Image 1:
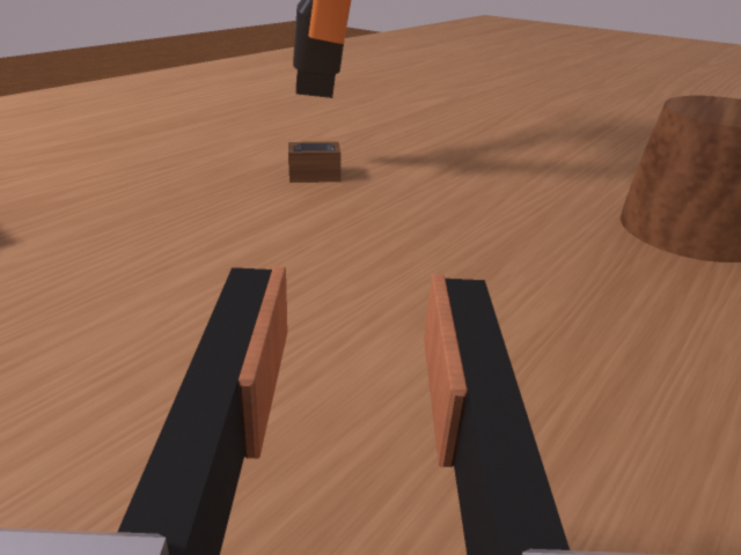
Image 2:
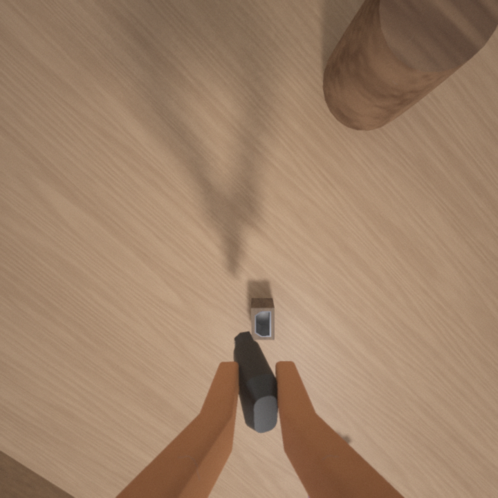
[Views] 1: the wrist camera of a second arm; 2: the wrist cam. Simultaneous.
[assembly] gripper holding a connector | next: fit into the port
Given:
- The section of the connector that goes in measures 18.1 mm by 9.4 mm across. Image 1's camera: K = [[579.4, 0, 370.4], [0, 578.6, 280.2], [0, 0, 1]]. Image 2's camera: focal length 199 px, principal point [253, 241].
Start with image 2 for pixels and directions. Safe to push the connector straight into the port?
No. Swing the connector's tail end 15 deg left and 7 deg to the far side, pivoting on its leading end. Shift the connector 13.4 mm right and 0.6 mm to the far side. Then slide it straight in.
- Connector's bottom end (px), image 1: [314, 91]
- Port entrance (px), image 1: [314, 147]
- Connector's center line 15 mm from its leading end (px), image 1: [317, 62]
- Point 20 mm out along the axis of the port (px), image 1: [313, 106]
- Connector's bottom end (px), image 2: [242, 346]
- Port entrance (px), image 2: [262, 324]
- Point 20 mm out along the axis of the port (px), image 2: [264, 343]
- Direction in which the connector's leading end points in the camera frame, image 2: [-0.26, -0.06, 0.96]
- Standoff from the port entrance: 23.7 mm
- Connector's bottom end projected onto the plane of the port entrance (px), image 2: [244, 323]
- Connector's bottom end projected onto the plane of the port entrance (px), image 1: [315, 138]
